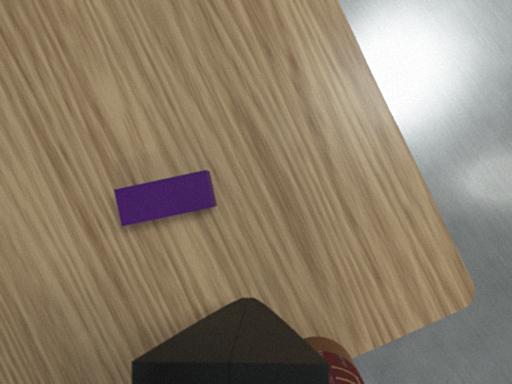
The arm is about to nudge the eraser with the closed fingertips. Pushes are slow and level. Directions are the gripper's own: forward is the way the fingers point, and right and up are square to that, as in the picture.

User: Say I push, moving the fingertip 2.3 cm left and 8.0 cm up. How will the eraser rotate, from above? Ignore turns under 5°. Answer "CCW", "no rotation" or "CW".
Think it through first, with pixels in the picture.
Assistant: The push goes from [248, 312] to [204, 169].
In the picture, it goes mostly up.
The center of mass is at [166, 197].
The push's line passes right of the center of mass.
Pushing up, right of the center of mass, turns it counterclockwise.
Answer: CCW

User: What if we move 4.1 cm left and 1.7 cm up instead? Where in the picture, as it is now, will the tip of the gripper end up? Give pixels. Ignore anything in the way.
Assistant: [175, 281]

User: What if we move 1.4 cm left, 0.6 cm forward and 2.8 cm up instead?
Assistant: [223, 258]

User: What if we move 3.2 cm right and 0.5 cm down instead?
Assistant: [306, 322]
